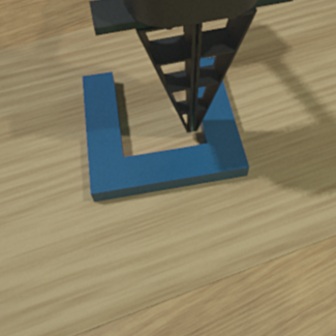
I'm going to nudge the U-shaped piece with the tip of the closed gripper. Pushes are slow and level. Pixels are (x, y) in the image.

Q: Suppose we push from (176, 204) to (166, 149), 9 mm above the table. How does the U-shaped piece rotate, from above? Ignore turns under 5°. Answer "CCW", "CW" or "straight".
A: straight
